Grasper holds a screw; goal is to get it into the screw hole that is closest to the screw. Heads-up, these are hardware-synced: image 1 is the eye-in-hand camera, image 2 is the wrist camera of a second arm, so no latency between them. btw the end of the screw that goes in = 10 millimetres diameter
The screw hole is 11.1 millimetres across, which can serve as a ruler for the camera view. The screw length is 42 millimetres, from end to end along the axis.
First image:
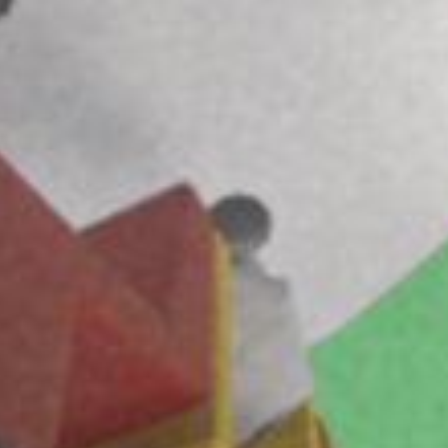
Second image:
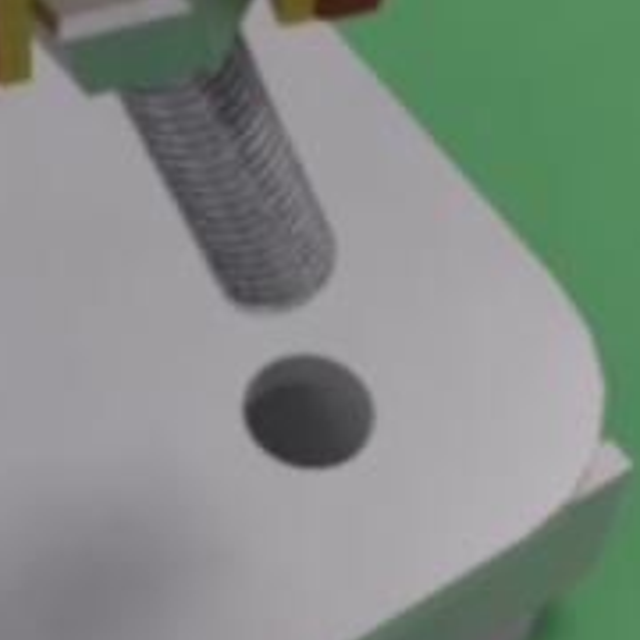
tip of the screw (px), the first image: x=229, y=278
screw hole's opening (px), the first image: x=238, y=226
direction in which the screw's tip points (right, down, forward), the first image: [0.10, -0.11, 0.99]
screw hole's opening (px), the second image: x=308, y=411
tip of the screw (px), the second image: x=275, y=262
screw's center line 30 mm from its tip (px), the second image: x=164, y=31
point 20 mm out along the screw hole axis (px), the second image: x=333, y=279
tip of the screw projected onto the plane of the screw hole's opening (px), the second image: x=249, y=425
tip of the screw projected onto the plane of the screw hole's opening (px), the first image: x=222, y=199
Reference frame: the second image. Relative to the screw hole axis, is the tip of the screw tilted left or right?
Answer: right
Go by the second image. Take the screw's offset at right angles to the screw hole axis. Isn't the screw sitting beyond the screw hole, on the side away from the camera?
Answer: No
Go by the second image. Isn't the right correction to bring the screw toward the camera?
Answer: No
